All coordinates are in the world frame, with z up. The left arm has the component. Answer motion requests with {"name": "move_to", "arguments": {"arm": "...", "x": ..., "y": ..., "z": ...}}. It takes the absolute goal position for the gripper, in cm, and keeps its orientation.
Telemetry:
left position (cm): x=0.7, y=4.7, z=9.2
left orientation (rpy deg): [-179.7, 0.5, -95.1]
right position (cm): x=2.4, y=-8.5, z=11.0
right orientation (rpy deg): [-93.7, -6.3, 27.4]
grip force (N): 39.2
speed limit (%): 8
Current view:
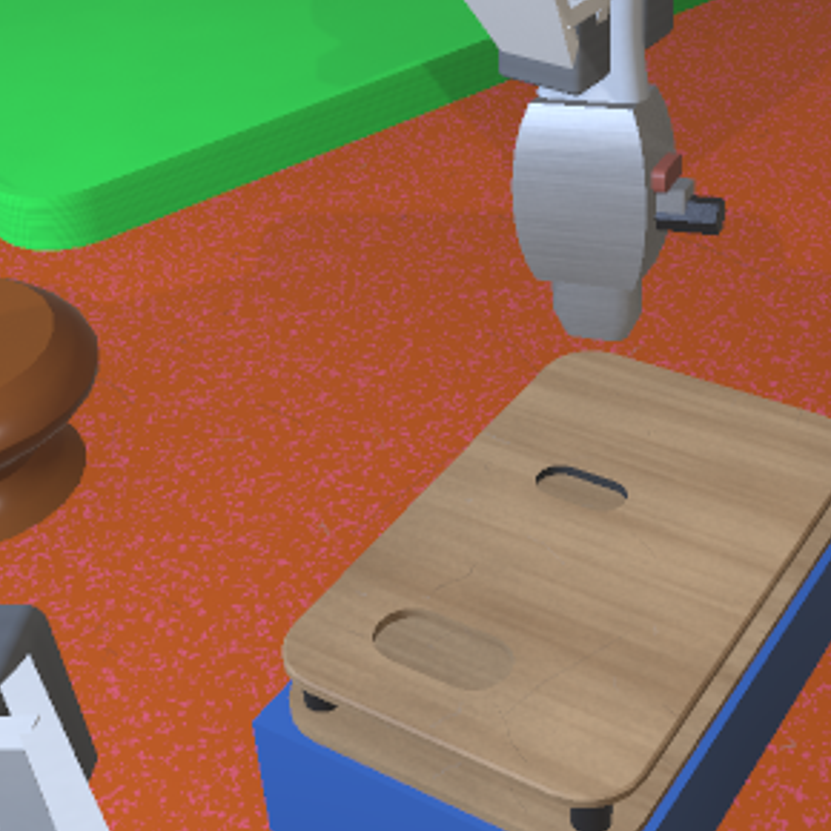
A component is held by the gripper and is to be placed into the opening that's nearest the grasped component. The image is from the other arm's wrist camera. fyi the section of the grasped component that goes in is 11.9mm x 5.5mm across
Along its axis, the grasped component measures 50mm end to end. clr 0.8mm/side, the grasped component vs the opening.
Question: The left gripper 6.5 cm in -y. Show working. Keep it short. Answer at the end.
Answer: Now at x=0.7, y=4.7, z=9.2
Move by x=0.0, y=-6.5, z=0.0
x: 0.7 + 0.0 = 0.7
y: 4.7 - 6.5 = -1.8
z: 9.2 + 0.0 = 9.2
=> {"name": "move_to", "arguments": {"arm": "left", "x": 0.7, "y": -1.8, "z": 9.2}}

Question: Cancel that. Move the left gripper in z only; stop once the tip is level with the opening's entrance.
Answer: {"name": "move_to", "arguments": {"arm": "left", "x": 0.7, "y": 4.7, "z": 6.9}}

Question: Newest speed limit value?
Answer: 8%
